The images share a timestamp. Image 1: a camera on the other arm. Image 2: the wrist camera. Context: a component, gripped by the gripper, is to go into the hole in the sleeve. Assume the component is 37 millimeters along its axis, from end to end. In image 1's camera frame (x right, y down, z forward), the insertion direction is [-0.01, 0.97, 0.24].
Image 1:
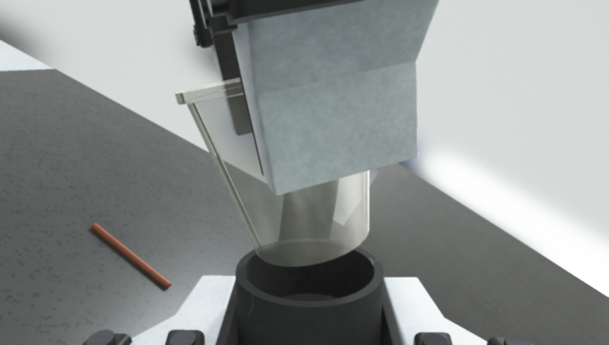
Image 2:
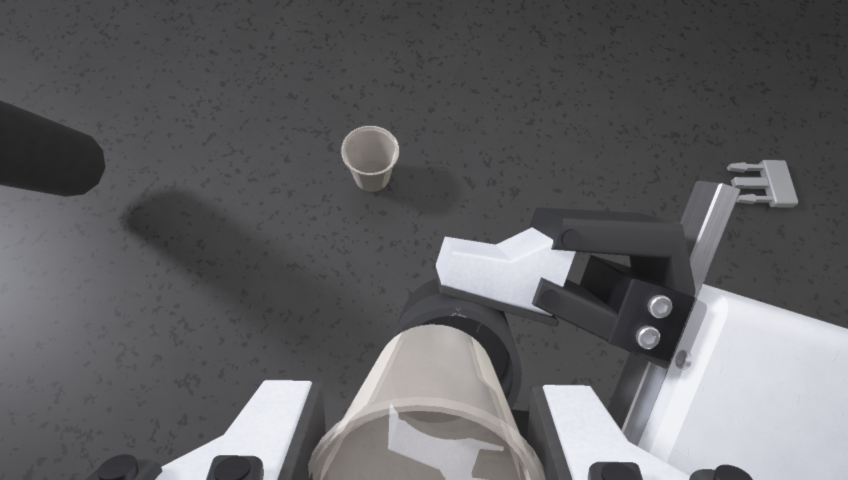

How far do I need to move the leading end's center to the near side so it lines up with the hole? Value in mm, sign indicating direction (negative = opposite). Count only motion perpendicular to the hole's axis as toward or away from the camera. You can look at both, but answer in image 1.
4.2

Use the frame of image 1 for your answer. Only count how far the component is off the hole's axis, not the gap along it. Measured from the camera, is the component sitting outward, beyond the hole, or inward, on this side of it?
Outward

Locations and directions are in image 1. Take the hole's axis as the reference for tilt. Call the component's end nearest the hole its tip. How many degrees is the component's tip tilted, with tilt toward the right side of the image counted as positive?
12.0°

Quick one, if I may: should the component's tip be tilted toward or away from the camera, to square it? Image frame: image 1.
Toward
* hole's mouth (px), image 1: (309,266)
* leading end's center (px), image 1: (312,235)
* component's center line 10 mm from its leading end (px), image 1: (303,195)
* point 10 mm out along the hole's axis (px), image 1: (310,223)
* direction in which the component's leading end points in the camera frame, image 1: [0.20, 0.94, 0.29]
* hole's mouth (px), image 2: (452,374)
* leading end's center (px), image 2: (434,376)
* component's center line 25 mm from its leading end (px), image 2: (428,456)
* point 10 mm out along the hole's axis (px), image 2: (451,392)
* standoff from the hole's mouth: 5.5 mm
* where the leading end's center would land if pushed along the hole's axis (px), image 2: (435,367)
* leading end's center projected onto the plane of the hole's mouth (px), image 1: (312,258)
